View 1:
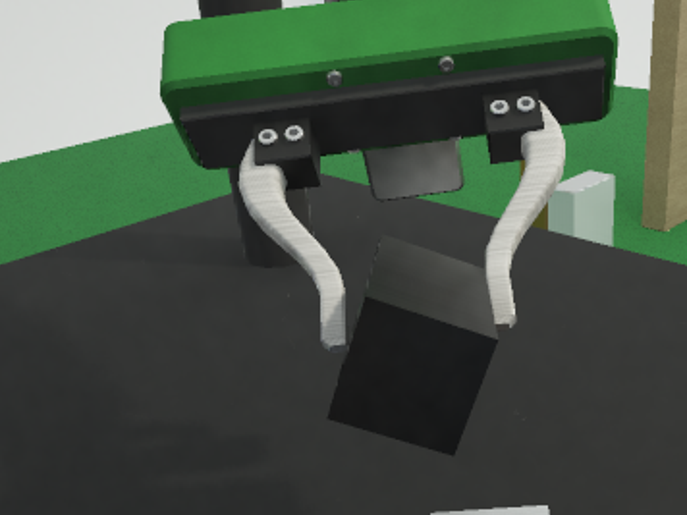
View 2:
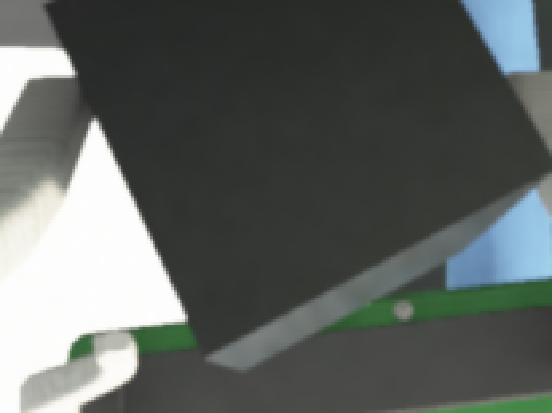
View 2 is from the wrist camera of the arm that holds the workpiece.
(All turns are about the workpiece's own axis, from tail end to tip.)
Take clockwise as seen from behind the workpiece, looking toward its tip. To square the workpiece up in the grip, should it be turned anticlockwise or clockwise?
Clockwise
